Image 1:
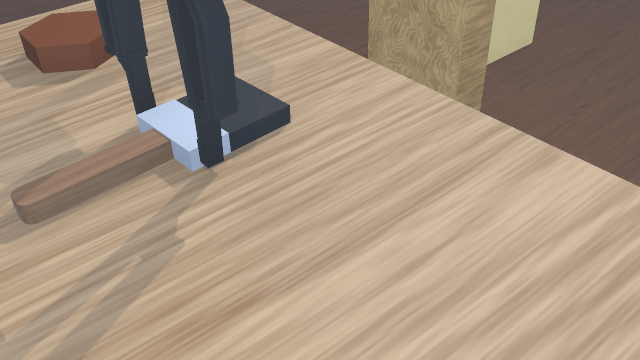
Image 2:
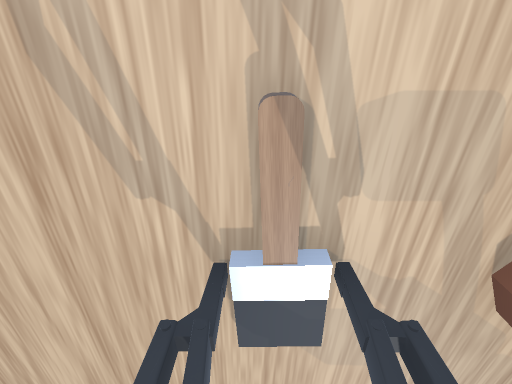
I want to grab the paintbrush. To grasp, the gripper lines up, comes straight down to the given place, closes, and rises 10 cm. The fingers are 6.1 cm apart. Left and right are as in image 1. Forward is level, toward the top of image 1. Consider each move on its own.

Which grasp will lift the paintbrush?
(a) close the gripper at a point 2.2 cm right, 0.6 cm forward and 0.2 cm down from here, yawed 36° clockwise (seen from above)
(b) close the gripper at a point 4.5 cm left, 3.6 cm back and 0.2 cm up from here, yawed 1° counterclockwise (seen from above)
(b)

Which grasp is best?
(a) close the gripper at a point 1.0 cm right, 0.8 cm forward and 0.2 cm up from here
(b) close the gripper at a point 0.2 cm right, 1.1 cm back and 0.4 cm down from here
(a)

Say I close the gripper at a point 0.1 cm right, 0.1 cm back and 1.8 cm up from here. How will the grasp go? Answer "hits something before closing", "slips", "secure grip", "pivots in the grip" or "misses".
misses

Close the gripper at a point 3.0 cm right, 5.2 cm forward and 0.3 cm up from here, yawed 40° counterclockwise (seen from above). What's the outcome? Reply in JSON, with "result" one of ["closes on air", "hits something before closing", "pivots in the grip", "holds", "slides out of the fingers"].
{"result": "slides out of the fingers"}

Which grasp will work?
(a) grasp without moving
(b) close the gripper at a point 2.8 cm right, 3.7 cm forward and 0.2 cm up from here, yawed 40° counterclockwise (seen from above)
(a)

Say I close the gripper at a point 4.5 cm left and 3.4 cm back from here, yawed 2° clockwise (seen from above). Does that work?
Yes

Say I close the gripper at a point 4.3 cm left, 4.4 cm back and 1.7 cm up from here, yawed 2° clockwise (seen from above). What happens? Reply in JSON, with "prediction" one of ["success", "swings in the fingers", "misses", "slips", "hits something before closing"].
{"prediction": "misses"}

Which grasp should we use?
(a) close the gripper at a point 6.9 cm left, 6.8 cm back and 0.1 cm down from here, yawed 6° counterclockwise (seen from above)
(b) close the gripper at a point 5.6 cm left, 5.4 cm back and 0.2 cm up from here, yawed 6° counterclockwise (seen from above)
(b)
